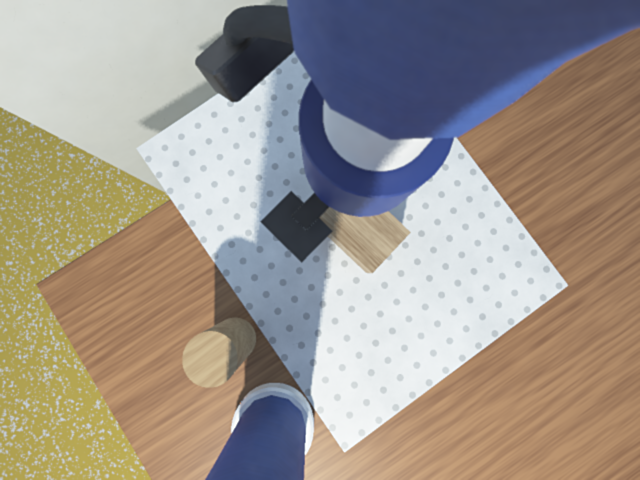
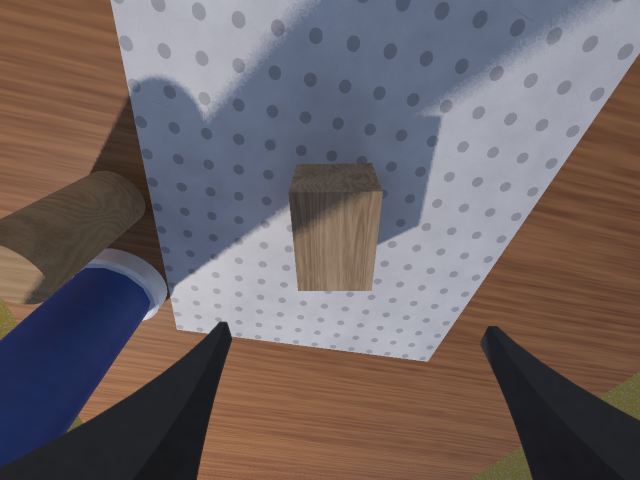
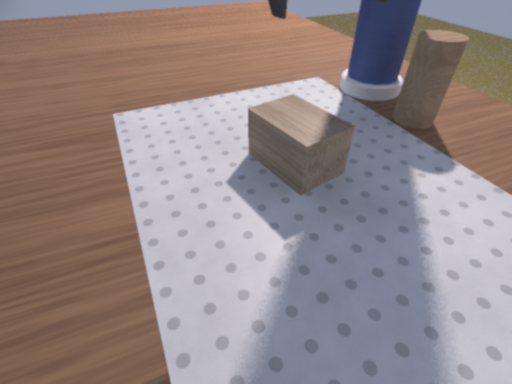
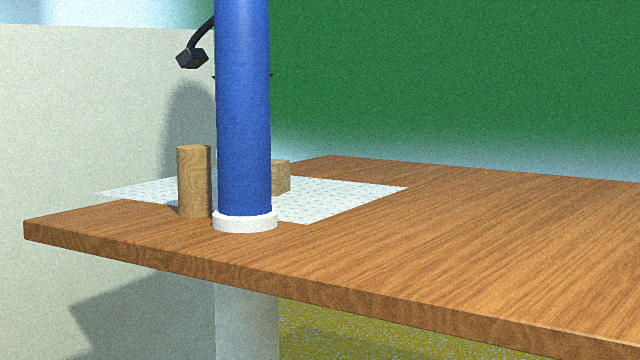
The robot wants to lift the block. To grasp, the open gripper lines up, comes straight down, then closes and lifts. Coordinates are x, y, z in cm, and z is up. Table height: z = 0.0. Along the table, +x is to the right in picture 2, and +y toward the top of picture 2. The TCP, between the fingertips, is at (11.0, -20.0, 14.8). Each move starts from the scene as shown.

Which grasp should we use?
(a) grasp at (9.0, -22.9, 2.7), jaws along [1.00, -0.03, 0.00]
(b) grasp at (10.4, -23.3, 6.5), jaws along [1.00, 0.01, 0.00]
(a)
